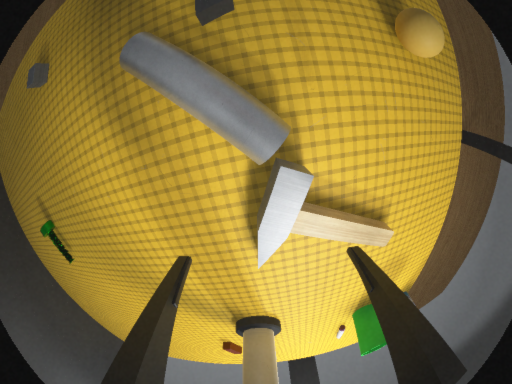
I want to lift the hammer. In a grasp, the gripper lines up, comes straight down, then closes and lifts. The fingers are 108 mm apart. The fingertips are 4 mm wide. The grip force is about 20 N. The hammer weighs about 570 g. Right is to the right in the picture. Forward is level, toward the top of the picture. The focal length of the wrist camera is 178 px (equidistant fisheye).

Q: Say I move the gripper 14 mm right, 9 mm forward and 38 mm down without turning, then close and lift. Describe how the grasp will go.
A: The fingers miss it, and close on air.

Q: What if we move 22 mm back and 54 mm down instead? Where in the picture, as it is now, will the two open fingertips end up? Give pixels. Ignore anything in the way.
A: (210, 235) and (318, 229)

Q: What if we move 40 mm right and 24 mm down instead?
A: (250, 237) and (372, 226)
